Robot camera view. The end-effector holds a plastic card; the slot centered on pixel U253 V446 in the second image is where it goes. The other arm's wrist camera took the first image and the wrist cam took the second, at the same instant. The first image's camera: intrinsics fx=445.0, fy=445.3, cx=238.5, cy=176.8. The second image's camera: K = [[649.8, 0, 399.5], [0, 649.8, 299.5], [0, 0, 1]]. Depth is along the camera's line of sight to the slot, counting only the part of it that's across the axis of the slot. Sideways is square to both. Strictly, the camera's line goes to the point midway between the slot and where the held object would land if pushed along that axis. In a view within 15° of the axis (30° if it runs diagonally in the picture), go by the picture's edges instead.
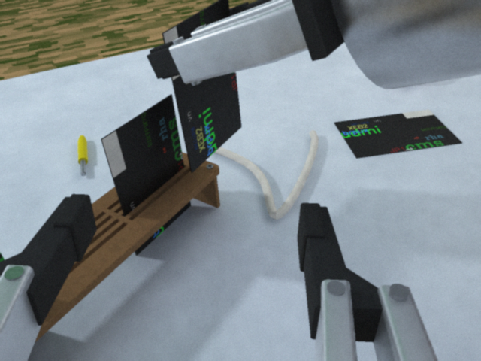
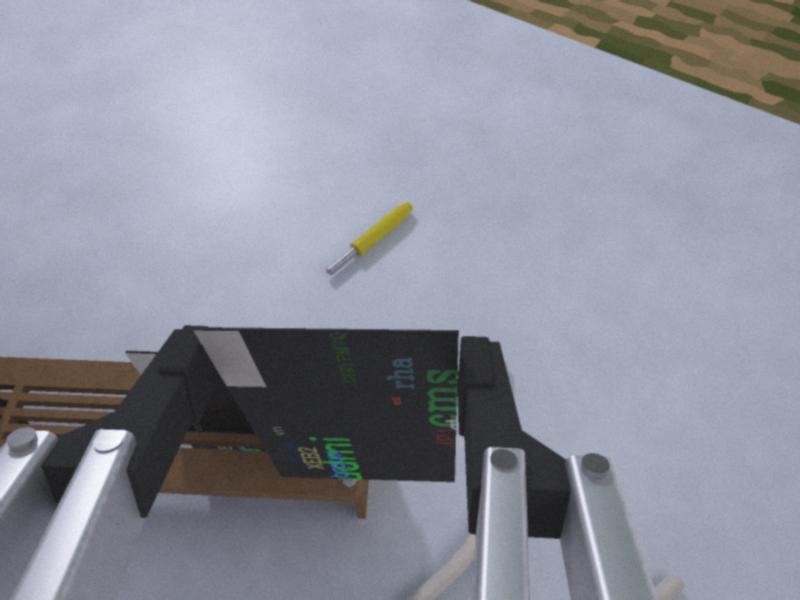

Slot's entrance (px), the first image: (163, 191)
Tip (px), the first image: (217, 148)
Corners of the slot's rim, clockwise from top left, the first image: (128, 218), (190, 167), (193, 168), (132, 220)
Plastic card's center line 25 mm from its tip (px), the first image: (212, 115)
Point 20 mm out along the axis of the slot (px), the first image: (157, 165)
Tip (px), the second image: (367, 478)
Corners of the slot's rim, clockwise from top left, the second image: (173, 439), (336, 446), (335, 454), (170, 447)
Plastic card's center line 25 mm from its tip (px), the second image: (358, 447)
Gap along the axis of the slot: 11.5 mm
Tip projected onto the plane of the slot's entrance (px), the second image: (369, 490)
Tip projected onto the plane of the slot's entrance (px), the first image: (219, 163)
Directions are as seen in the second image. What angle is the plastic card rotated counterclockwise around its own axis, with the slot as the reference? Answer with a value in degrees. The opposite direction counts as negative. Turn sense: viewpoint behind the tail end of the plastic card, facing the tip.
0
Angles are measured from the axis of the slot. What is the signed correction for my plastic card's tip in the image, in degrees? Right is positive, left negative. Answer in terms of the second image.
-2°
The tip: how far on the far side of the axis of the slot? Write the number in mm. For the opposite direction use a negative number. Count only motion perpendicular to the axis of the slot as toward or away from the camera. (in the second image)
-29.3
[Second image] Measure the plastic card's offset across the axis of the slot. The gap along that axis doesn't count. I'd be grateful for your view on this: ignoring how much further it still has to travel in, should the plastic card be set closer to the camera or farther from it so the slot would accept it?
farther
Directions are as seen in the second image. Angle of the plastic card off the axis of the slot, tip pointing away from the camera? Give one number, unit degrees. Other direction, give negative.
-1
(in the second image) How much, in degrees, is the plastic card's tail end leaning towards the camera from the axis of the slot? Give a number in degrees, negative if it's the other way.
-1
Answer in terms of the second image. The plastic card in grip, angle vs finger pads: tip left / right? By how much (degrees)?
3° right
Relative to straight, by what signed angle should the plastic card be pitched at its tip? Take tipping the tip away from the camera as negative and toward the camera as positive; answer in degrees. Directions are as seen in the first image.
+2°
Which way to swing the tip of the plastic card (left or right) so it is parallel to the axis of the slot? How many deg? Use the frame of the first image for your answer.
2° left
